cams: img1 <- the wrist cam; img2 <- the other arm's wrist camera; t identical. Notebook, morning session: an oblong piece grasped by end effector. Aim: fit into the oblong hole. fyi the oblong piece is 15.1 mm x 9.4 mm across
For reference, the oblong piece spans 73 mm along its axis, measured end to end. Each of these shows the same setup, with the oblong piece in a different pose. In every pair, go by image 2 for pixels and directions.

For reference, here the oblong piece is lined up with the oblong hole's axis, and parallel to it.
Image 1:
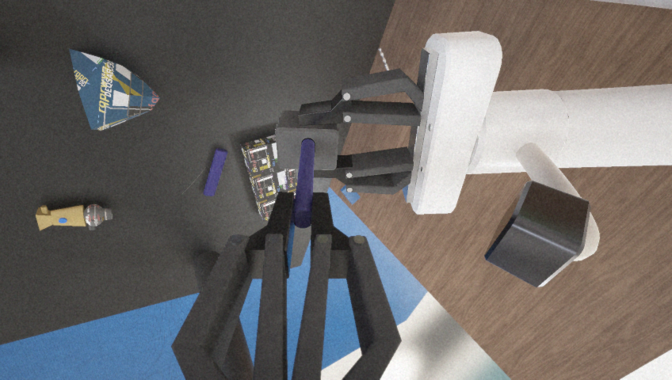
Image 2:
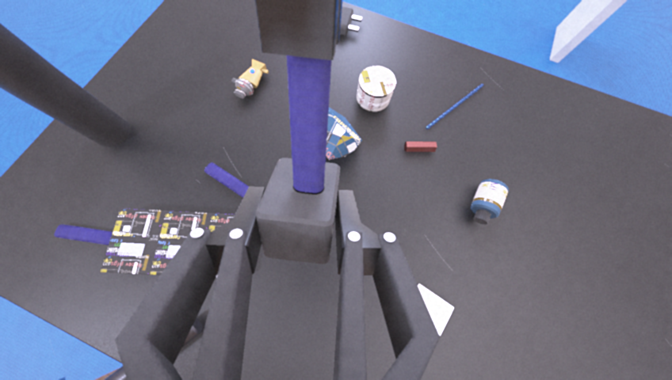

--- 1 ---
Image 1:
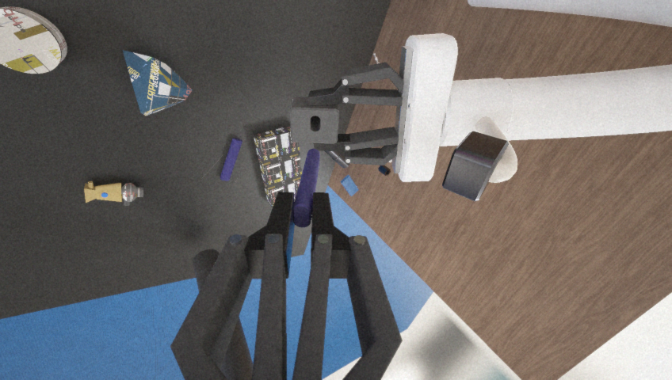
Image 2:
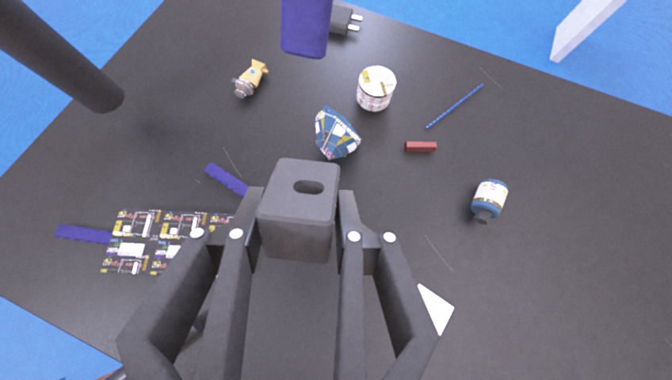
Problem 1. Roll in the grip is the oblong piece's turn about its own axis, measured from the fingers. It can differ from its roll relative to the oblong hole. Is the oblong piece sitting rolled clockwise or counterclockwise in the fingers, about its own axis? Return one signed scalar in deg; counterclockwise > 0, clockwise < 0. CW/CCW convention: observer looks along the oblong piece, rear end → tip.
-0.2
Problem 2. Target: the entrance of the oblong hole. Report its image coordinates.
(308, 187)
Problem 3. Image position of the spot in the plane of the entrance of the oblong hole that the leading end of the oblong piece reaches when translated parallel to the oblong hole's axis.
(304, 186)

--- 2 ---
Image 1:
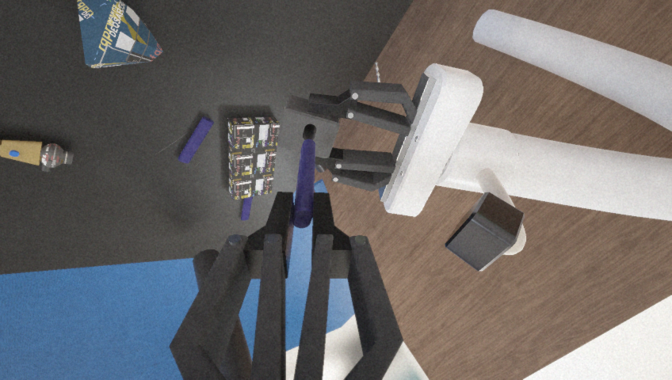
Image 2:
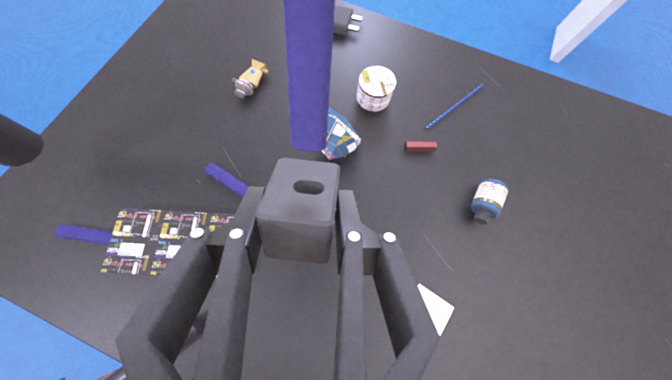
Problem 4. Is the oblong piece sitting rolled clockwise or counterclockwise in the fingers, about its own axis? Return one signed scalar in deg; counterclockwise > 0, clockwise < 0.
-14.1
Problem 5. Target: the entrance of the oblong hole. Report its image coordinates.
(308, 187)
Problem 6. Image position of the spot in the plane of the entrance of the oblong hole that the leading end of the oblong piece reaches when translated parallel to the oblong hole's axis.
(308, 186)
